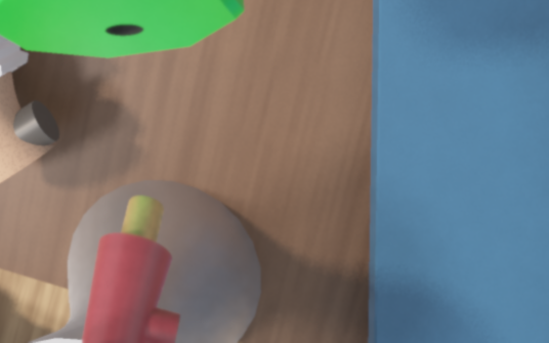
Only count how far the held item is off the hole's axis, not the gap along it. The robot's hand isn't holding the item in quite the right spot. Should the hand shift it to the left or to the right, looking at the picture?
It should shift it to the left.
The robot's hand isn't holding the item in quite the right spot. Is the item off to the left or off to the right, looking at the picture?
It's off to the right.
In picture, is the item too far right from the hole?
Yes
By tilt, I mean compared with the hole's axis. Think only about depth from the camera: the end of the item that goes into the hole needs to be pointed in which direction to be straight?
Toward the camera
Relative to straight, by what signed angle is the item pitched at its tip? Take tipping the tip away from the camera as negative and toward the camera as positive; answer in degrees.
-20°
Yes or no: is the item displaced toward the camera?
Yes
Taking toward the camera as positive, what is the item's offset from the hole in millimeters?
2 mm
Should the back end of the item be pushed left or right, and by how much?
Right, 15°
